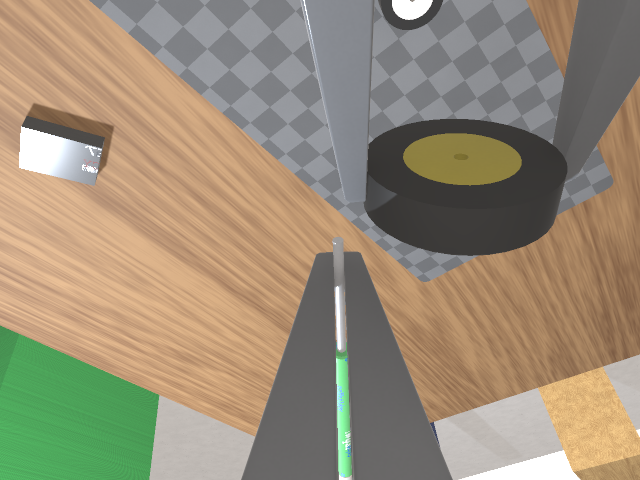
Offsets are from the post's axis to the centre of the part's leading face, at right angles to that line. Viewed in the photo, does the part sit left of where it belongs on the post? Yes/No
No
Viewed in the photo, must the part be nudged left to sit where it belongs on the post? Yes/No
Yes
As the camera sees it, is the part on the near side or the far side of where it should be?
the far side
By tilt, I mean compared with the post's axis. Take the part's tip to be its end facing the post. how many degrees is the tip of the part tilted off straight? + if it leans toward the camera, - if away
+3°
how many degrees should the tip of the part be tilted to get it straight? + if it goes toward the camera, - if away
-3°
